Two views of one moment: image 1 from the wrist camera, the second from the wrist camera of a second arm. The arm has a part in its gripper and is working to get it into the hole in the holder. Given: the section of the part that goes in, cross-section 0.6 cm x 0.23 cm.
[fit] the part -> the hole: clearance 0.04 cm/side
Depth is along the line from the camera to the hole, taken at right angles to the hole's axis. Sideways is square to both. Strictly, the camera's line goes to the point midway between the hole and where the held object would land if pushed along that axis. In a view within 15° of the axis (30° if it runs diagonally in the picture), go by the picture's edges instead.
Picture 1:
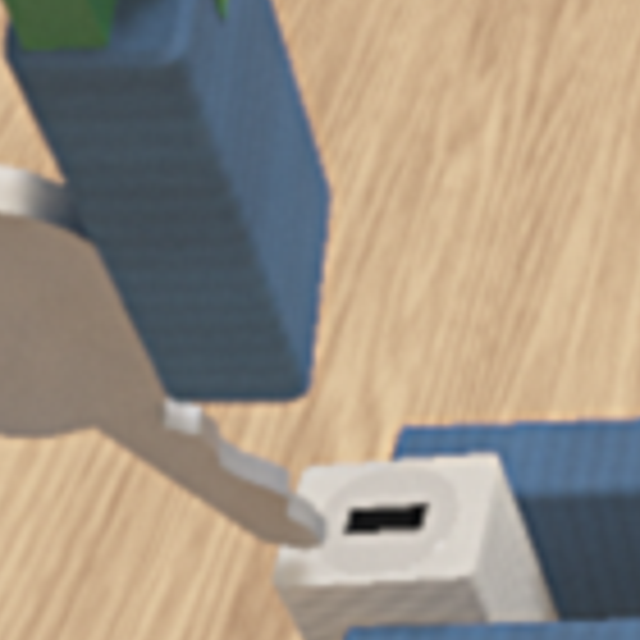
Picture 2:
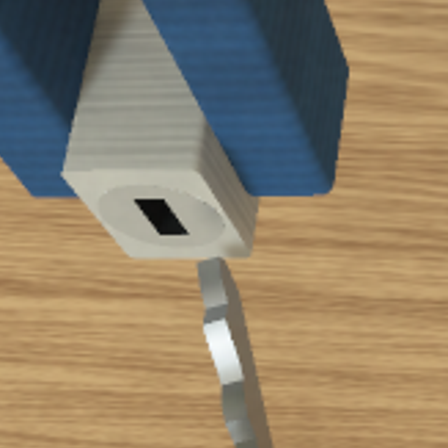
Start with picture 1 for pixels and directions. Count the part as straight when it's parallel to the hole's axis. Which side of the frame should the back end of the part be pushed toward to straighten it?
Right
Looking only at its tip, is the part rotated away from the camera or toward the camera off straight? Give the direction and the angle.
Away from the camera, 5°
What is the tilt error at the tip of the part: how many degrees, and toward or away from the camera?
5° away from the camera
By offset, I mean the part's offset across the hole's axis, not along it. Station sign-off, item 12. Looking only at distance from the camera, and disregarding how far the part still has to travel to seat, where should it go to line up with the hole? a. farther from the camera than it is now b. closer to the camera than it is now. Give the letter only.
a
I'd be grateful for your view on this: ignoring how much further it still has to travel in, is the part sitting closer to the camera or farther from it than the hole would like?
closer
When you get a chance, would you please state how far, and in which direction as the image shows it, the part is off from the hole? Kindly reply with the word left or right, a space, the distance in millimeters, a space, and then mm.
left 5 mm
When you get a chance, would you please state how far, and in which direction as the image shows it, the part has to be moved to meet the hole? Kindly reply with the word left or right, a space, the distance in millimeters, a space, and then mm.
right 5 mm
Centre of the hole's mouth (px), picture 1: [385, 519]
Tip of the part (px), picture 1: [316, 535]
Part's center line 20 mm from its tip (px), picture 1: [141, 411]
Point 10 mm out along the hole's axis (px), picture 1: [345, 429]
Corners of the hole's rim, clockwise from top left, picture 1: [349, 508], [429, 503], [422, 531], [342, 536]
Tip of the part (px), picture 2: [210, 261]
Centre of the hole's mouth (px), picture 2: [162, 217]
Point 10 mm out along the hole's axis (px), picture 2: [145, 307]
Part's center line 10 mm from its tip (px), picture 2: [231, 355]
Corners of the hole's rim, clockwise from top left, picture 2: [133, 199], [164, 199], [189, 234], [159, 234]
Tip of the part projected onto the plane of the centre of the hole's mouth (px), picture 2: [214, 237]
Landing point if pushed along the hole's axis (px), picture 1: [328, 559]
